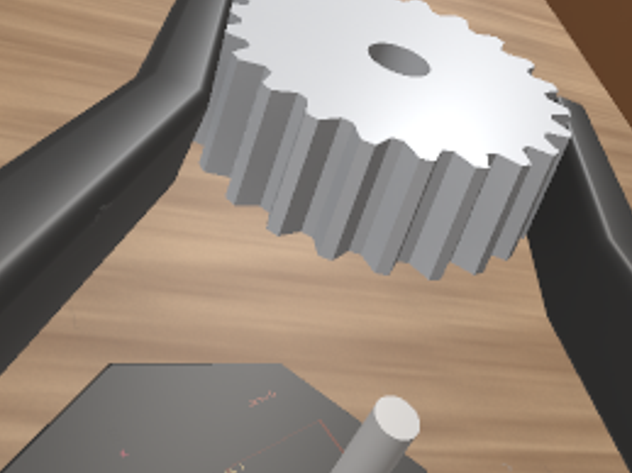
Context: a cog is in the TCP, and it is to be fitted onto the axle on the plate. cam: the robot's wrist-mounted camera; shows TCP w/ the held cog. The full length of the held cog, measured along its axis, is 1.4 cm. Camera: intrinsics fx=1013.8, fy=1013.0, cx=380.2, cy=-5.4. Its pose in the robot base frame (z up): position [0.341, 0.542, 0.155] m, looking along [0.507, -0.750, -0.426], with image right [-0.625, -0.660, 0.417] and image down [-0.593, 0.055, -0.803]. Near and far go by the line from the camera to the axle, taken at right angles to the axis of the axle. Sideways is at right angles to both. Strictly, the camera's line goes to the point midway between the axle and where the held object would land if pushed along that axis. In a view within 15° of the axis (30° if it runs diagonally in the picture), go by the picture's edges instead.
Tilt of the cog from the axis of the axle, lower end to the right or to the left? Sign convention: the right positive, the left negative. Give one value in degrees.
+8

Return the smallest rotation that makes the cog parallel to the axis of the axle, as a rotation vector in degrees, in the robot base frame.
[0, -9, 0]

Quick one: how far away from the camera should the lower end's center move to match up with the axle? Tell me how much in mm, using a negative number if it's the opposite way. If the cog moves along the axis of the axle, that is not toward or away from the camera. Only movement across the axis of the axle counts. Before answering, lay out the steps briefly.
Lower end at (361, 160), axle at (397, 417)
Gap along the axis ≈ 29.0 mm
Pushed straight on, it lands at (272, 319)
Its miss has a component of 10.3 px further from the camera
Scale that way ≈ 5.58 px/mm
Offset = 10.3 / 5.58 = 1.8 mm
So: -1.8

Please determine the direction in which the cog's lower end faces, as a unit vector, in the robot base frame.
[-0.15, -0.01, -0.99]

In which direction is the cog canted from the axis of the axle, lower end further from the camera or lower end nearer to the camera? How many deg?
Nearer, 3°

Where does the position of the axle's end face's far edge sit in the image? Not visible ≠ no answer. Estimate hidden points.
(405, 401)

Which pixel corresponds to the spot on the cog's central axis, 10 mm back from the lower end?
(387, 90)

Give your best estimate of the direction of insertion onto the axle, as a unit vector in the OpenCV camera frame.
[-0.42, 0.80, 0.43]

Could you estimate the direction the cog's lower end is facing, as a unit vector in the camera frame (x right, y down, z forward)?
[-0.31, 0.88, 0.35]

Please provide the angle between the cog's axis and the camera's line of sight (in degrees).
60°

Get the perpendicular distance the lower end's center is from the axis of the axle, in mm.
20.5 mm
